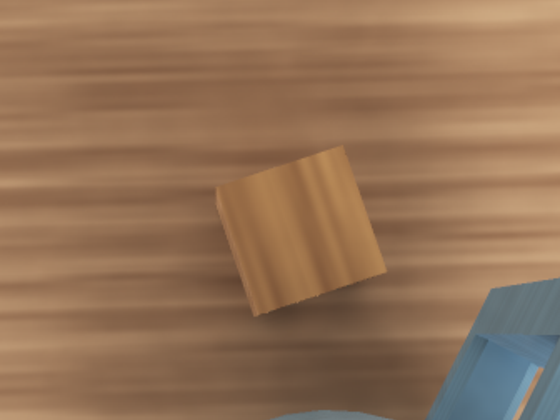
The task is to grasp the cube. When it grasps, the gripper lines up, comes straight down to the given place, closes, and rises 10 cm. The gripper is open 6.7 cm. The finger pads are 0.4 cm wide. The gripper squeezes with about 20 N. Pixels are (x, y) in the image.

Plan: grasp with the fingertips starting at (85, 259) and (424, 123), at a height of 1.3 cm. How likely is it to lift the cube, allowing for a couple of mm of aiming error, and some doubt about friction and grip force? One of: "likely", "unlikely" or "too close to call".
too close to call
